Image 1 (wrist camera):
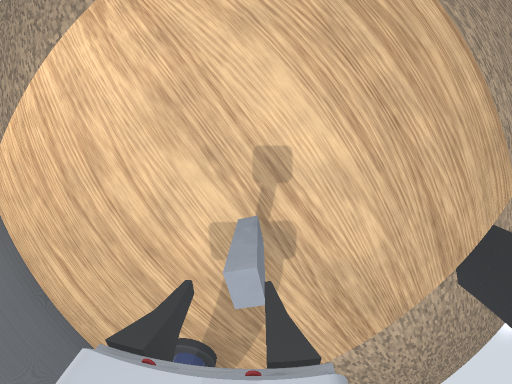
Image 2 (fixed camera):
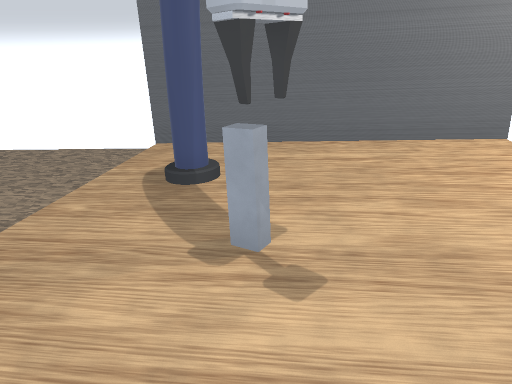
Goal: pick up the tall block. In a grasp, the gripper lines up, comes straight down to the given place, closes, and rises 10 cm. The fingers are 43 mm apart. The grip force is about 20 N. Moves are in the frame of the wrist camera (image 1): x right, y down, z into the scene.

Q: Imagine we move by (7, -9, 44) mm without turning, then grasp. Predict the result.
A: It's held firmly, and lifts cleanly.
